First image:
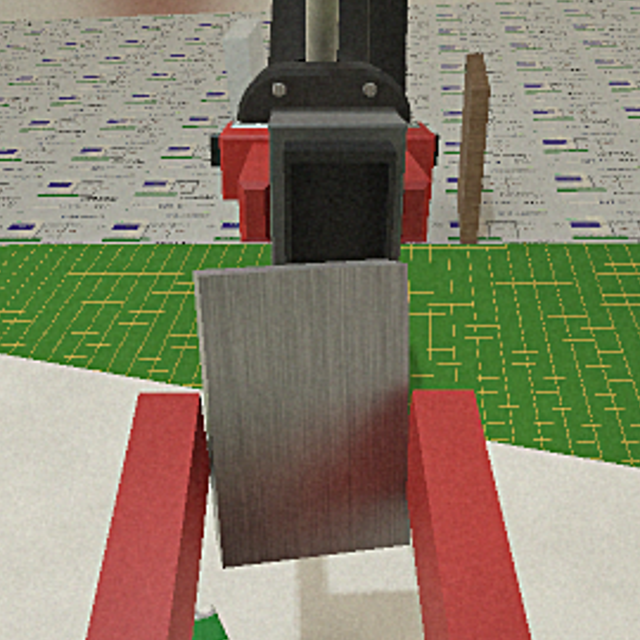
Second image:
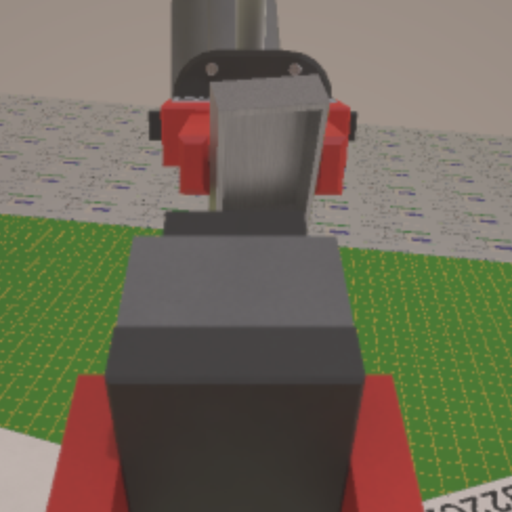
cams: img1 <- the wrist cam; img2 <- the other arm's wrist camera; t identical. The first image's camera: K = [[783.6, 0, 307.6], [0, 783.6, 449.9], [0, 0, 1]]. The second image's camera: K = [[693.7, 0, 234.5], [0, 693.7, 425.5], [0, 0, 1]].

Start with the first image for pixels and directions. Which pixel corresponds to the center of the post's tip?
(338, 238)
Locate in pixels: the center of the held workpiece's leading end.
(296, 401)
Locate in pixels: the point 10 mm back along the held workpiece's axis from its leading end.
(309, 417)
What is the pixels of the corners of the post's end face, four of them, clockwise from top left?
(283, 150), (396, 150), (388, 317), (285, 318)
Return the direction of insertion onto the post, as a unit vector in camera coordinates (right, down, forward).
[-0.01, -0.48, 0.87]
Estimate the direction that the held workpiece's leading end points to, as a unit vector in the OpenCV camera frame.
[-0.20, -0.28, 0.94]
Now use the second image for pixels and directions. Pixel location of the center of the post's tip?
(235, 299)
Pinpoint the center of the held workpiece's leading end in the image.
(268, 177)
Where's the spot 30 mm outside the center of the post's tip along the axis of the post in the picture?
(235, 221)
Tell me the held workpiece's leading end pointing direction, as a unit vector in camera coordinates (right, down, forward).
[0.19, 0.83, -0.52]
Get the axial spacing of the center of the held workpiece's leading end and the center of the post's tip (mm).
69 mm
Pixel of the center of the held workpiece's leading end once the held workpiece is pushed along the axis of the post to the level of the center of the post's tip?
(279, 333)
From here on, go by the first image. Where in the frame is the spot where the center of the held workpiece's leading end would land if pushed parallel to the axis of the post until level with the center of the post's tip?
(298, 274)
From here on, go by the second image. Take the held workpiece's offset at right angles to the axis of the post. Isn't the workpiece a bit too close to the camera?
No
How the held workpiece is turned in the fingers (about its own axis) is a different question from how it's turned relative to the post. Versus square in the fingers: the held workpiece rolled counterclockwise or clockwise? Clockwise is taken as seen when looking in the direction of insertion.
Counterclockwise
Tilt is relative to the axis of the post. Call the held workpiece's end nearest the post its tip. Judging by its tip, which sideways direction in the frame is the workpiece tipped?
Right
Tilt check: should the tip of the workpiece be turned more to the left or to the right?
left
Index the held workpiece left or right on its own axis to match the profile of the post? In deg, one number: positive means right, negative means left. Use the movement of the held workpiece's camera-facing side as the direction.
-1.3
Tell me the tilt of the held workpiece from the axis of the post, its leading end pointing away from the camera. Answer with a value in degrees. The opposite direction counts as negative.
12.9
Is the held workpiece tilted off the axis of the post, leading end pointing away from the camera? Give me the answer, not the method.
Yes
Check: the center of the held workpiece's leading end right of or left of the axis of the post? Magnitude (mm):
Right, 9 mm
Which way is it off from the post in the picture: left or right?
Right
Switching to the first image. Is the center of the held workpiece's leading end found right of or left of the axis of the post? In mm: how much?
Left, 10 mm
